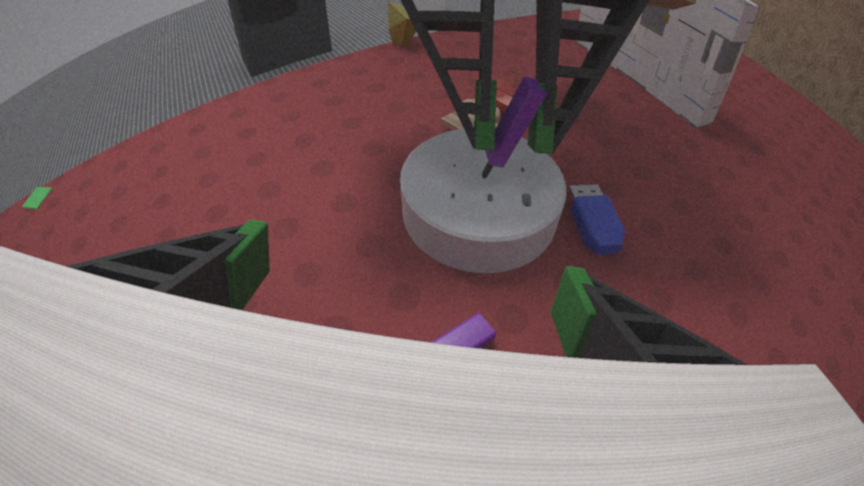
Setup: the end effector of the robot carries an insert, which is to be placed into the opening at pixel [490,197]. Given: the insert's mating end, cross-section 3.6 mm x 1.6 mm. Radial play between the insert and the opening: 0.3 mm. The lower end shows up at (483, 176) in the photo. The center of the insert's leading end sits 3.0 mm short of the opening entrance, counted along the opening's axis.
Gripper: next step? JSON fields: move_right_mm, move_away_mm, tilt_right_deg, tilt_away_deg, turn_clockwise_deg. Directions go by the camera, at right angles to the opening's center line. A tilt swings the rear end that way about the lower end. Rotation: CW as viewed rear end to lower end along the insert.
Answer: {"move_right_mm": 3.4, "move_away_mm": -7.8, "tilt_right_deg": -19, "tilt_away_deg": -5, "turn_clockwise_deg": 11}
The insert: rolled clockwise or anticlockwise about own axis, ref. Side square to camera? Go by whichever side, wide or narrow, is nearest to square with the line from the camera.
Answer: anticlockwise
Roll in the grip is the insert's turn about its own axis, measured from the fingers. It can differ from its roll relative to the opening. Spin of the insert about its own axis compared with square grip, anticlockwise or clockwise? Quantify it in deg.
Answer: Unclear from this view: probably between 11° clockwise and 23° anticlockwise. A closer look or another angle would help.
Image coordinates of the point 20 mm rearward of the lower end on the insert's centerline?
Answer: (506, 135)
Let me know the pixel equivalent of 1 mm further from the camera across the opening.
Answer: 1.9
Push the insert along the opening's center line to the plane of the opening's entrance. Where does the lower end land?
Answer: (482, 182)
